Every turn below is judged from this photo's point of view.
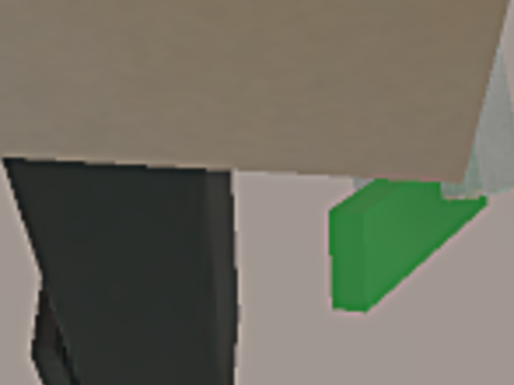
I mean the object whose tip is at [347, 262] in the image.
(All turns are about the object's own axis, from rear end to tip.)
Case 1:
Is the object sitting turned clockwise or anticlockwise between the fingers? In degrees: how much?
17° clockwise

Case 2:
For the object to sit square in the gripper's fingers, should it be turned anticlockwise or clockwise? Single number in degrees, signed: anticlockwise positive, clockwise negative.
17
